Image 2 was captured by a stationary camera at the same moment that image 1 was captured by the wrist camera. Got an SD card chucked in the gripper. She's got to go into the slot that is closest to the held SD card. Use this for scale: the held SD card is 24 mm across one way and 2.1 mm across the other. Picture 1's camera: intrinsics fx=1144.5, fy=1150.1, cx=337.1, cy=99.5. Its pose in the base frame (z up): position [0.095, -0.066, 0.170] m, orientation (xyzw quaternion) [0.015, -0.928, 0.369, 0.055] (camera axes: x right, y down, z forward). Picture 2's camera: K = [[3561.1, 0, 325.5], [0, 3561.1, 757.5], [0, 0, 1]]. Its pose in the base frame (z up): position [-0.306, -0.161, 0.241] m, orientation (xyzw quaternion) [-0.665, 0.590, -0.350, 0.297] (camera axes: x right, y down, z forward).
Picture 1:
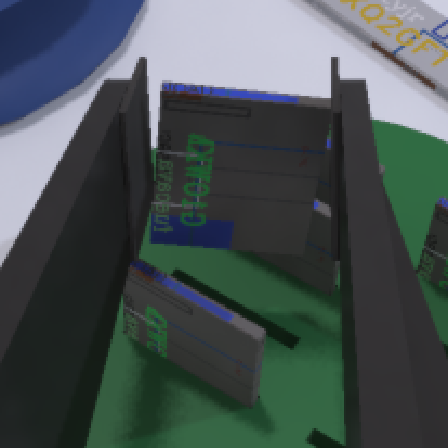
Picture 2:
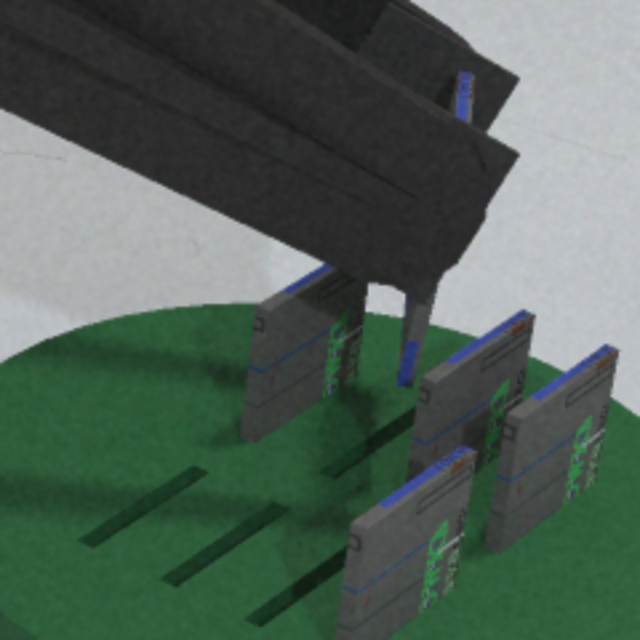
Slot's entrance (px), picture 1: (233, 308)
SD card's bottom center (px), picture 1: (227, 245)
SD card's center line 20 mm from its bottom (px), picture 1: (239, 155)
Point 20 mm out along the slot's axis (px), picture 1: (239, 235)
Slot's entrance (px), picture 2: (378, 440)
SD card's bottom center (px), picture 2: (409, 338)
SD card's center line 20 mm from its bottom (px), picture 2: (442, 202)
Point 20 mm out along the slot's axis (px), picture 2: (397, 303)
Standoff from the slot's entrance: 14 mm
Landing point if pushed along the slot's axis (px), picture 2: (394, 435)
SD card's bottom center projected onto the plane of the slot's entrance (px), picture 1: (223, 296)

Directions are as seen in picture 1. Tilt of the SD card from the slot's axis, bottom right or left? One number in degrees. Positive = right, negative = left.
-2

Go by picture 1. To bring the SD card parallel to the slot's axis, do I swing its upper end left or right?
Left

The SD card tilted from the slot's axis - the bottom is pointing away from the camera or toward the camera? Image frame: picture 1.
Toward

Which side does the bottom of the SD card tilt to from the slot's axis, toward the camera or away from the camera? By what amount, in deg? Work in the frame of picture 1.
5 degrees toward

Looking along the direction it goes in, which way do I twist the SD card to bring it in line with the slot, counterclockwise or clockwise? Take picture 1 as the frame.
Twist it 30° clockwise.

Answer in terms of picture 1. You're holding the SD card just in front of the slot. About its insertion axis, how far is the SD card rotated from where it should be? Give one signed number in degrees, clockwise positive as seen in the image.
-30°

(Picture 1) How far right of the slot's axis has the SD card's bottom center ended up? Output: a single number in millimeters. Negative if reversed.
-2

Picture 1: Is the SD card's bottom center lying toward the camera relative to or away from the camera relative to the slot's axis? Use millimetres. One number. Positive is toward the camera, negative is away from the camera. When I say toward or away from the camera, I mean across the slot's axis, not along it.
-2

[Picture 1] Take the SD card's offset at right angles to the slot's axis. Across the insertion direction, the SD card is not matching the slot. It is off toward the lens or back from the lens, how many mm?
Back from the lens, 2 mm.
